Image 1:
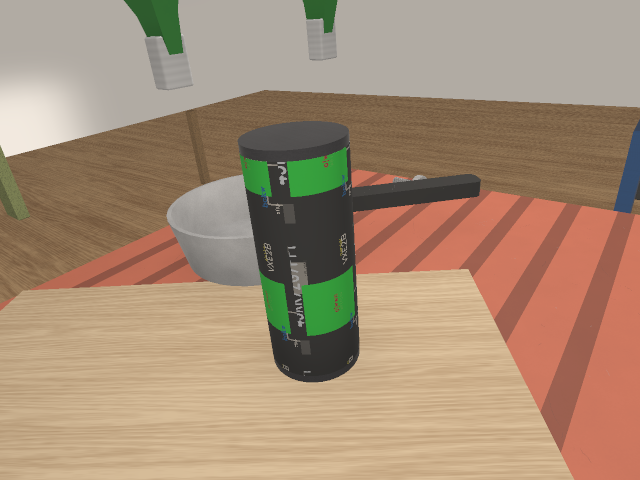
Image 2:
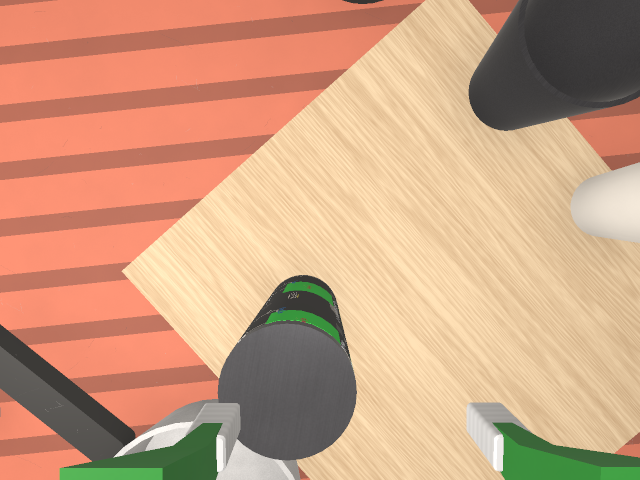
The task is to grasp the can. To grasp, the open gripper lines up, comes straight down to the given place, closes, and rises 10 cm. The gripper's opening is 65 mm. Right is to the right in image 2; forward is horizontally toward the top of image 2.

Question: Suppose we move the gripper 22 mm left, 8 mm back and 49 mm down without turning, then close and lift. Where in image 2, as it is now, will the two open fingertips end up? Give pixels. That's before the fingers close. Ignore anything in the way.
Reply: (215, 373) and (366, 373)

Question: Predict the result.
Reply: It's held firmly, and lifts cleanly.

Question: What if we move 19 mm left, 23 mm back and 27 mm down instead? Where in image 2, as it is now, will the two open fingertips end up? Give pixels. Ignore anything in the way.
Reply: (207, 436) and (382, 436)

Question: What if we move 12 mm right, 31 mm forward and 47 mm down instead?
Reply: (294, 284) and (448, 284)

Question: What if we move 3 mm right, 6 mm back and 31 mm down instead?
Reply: (265, 388) and (437, 388)
